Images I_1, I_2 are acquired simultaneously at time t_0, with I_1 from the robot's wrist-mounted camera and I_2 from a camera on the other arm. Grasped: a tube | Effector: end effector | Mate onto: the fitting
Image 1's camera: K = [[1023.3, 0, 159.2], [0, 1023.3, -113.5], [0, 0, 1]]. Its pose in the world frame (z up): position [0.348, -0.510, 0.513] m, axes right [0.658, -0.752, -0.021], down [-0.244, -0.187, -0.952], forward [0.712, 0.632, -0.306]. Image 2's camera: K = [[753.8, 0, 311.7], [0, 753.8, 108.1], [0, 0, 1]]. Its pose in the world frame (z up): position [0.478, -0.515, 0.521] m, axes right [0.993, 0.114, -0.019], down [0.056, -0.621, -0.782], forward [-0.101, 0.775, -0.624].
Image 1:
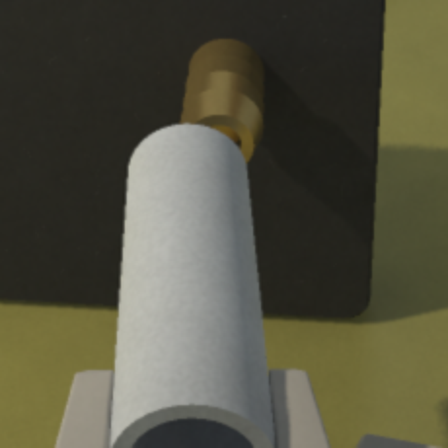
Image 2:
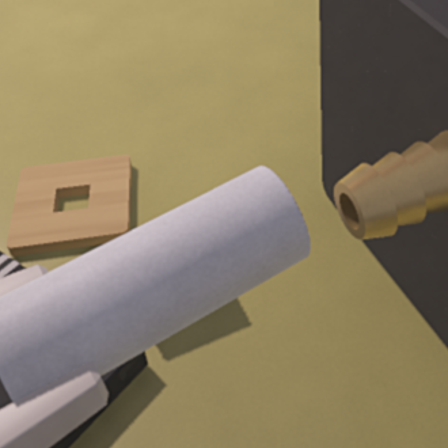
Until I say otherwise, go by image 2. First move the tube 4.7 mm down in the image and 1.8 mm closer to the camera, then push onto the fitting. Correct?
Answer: No. Swing the tube's back end 5.9 degrees up in the image, pivoting on its leading end. Then make that move, and slide it straight on.

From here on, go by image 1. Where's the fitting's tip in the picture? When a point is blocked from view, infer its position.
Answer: (220, 144)

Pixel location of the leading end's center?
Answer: (187, 173)

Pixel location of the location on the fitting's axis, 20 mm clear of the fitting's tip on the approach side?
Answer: (214, 214)

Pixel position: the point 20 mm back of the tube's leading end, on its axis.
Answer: (189, 258)

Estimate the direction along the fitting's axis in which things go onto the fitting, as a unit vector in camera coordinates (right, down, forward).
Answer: [0.10, -0.31, 0.95]

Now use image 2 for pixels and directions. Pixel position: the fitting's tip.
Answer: (349, 211)

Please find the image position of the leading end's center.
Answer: (283, 211)

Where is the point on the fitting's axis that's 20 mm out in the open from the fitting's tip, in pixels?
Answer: (255, 250)

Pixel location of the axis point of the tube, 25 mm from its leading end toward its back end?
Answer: (163, 275)

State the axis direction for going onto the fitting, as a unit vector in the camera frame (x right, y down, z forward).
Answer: [0.88, -0.31, 0.37]

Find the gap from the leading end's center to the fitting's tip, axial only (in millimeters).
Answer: 11.7

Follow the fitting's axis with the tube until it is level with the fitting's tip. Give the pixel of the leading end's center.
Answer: (336, 189)

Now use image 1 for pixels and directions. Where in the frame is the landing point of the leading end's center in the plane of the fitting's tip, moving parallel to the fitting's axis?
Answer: (192, 134)

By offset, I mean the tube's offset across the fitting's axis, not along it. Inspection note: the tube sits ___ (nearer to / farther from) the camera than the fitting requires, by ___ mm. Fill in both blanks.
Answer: Nearer to, 1.2 mm

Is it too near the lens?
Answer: Yes
